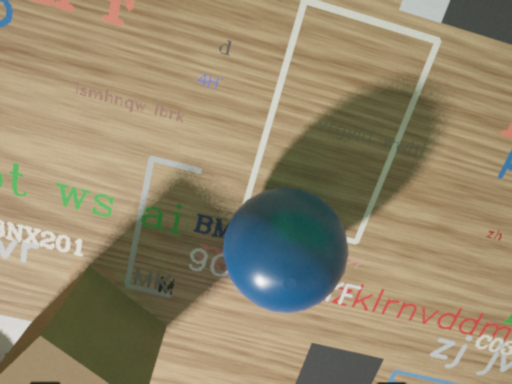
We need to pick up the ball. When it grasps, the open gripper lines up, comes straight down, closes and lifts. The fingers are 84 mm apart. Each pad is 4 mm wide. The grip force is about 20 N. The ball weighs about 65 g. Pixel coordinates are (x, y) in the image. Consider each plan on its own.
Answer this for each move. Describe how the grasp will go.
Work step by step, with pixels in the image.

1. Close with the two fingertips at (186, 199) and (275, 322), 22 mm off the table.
Way in: clear.
The fingers overlap it by 19 mm from their tips.
They meet a corner or a slope.
That's too steep for friction to hold.
Answer: It slips out as the fingers close.

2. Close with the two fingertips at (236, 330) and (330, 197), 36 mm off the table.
Way in: clear.
The fingers overlap it by 23 mm from their tips.
Width at the pads: 57 mm
Once gripped, the pads press on it about 10° from head-on.
Weight: about 65 g
Center of mass: (285, 248), 1 mm horizontally from the middle of where it's gripped
The pads can hold that.
Answer: It's held firmly, and lifts cleanly.
